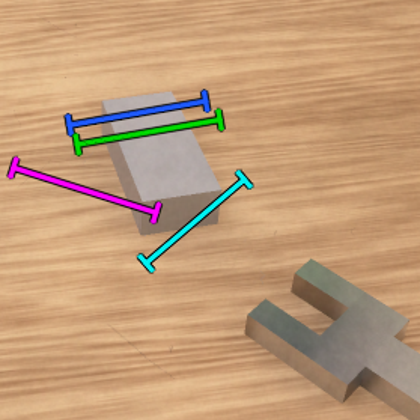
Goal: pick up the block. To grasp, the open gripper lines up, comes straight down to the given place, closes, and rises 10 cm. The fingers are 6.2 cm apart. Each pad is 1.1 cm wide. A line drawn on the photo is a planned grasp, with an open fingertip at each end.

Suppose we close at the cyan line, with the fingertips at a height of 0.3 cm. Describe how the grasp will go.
It slips out as the fingers close.
